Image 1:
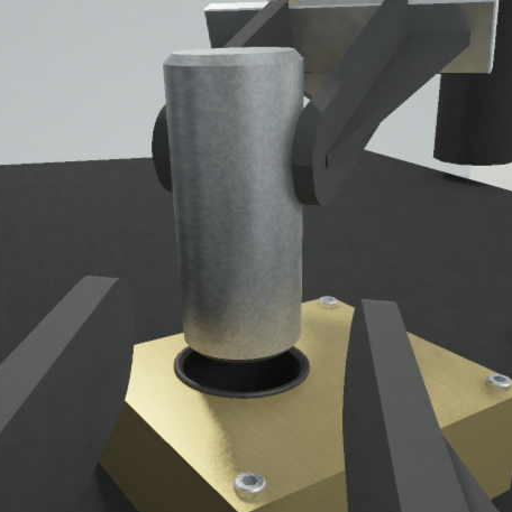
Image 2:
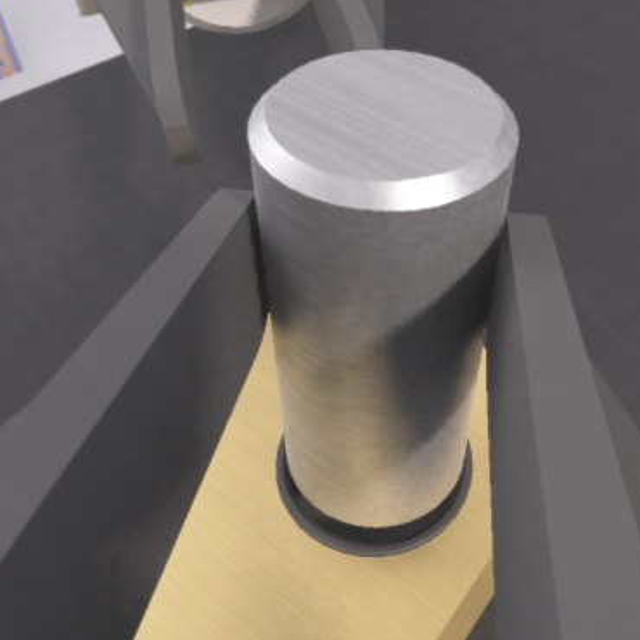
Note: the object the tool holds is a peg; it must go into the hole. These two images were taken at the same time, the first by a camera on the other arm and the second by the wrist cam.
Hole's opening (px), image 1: (241, 361)
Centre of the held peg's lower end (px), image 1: (242, 338)
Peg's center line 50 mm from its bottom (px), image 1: (236, 141)
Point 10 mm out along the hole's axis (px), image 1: (241, 326)
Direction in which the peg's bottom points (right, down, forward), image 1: [0.03, 0.90, 0.44]
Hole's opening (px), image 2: (374, 457)
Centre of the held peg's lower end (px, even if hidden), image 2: (375, 450)
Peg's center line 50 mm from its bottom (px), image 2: (380, 234)
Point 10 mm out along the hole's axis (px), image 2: (373, 427)
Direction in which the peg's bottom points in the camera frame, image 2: [-0.02, 0.72, 0.69]
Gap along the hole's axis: 5.6 mm
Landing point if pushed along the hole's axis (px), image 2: (376, 466)
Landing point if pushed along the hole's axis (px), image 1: (242, 358)
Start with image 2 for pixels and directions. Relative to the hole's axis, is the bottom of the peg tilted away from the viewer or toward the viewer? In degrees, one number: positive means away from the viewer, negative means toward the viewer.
-2
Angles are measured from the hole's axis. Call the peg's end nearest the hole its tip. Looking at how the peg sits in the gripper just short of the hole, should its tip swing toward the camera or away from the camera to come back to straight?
Its tip should swing 2° away from the camera.
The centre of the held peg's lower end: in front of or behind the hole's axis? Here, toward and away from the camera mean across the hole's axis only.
In front
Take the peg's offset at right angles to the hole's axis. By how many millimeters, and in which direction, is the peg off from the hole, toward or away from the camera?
1.8 mm toward the camera
